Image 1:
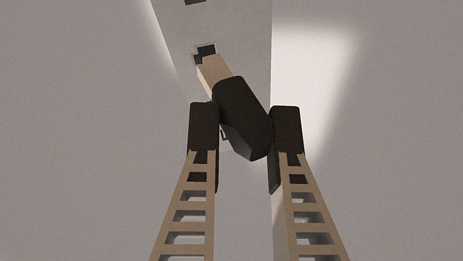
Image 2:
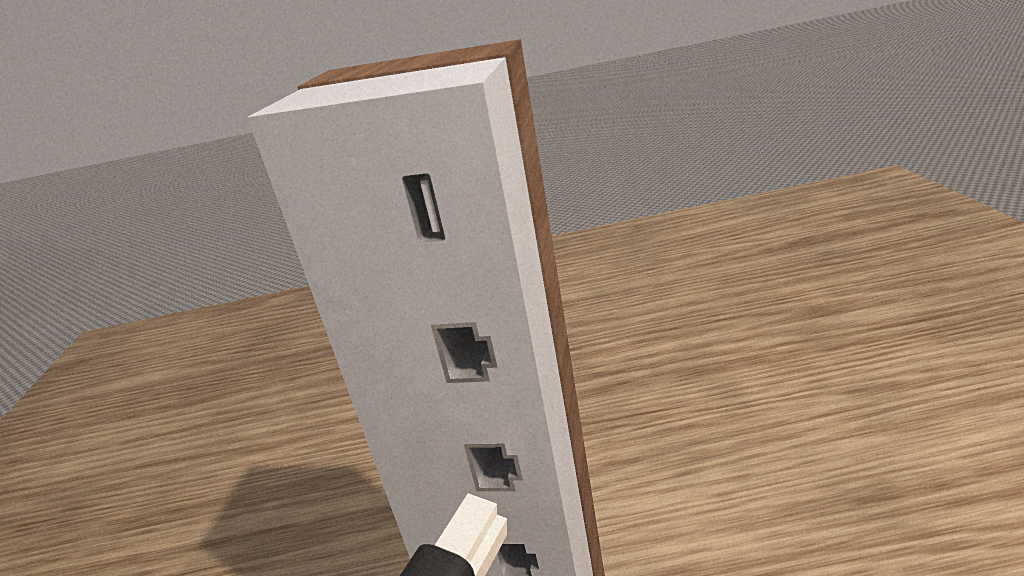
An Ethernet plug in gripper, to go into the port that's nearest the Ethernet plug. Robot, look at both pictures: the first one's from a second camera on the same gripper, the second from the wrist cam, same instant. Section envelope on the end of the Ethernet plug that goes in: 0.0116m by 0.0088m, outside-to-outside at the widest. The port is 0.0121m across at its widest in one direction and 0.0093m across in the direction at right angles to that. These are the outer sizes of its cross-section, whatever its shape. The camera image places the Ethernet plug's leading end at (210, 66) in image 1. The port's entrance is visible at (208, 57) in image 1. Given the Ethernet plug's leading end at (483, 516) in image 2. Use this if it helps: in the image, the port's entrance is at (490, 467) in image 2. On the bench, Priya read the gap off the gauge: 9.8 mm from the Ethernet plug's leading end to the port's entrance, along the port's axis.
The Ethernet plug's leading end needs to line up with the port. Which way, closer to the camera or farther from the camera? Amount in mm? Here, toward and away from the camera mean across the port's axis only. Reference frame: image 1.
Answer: farther, 4.1 mm
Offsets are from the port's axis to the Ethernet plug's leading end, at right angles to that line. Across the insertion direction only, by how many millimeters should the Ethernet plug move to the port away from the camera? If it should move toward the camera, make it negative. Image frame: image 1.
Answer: +4.1 mm
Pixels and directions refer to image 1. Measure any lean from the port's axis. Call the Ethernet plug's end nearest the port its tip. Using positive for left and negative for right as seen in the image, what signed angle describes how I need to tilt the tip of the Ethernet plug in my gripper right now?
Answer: -15°
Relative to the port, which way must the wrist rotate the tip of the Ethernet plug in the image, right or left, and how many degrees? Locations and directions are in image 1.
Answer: Right, 15 degrees
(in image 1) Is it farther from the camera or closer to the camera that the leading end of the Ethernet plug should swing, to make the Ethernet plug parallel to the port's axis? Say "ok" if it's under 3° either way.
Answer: ok
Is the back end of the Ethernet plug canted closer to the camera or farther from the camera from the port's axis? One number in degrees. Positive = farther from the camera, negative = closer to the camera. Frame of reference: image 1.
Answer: 1
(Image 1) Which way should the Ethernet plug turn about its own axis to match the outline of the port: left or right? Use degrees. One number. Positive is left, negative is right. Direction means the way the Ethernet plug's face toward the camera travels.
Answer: 10
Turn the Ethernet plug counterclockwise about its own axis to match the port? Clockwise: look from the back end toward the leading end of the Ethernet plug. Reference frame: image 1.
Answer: yes
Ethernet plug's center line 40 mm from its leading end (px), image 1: (260, 149)
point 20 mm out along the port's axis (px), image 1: (215, 93)
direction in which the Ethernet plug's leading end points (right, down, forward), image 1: [-0.43, -0.76, 0.50]
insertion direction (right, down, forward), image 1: [-0.18, -0.82, 0.54]
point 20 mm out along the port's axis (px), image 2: (470, 544)
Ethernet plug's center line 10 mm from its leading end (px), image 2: (461, 555)
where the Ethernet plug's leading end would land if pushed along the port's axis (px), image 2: (492, 481)
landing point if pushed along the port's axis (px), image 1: (207, 49)
